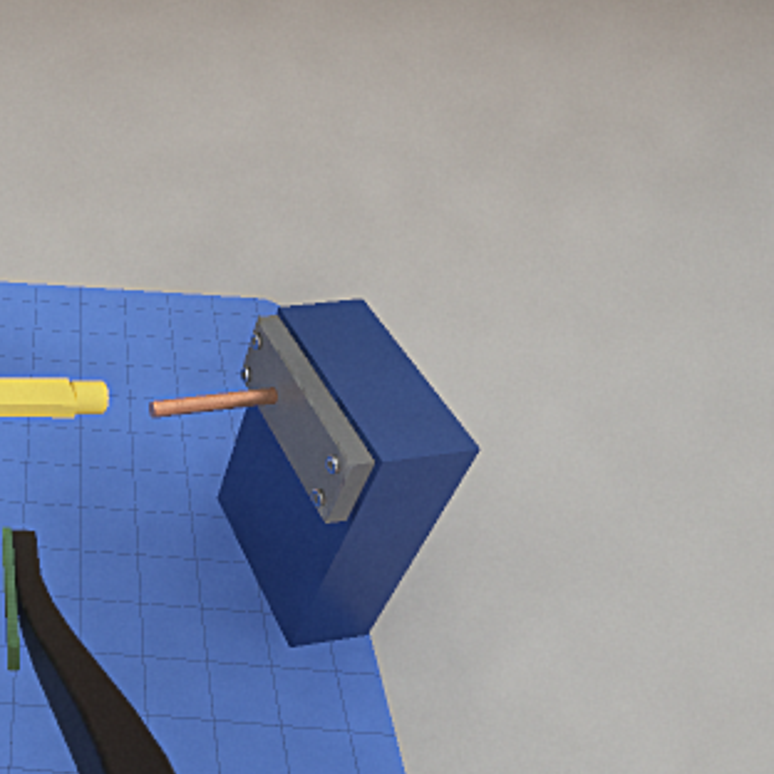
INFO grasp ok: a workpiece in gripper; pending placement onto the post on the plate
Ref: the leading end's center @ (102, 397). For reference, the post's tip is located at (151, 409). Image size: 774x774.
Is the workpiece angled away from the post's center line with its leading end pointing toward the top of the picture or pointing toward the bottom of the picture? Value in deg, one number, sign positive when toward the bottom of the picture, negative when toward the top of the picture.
6.0

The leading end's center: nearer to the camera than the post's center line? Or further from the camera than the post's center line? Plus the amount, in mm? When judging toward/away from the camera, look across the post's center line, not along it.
Can't tell exactly from this view: probably between 2.0 mm nearer and 8.0 mm further. A closer look or another angle would help.
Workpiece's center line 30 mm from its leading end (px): (10, 397)
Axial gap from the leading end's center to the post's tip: 14.9 mm
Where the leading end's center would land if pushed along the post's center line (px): (148, 392)
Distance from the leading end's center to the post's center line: 5.8 mm
